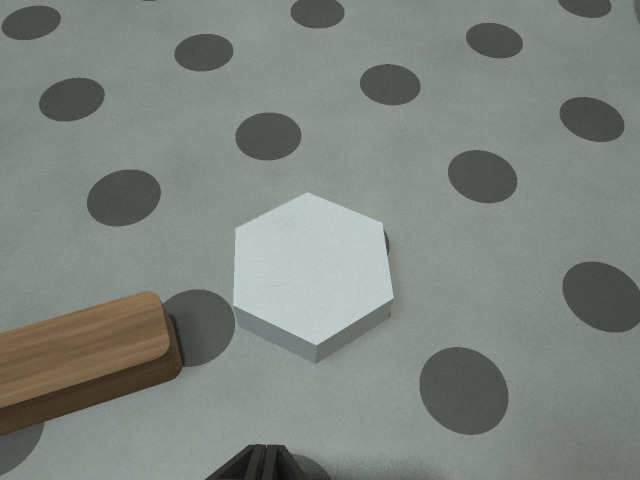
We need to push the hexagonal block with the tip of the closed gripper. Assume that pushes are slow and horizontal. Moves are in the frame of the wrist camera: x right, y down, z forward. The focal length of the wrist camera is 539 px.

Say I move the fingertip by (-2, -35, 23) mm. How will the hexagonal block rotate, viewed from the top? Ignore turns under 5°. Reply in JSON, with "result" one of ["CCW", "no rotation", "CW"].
{"result": "CW"}
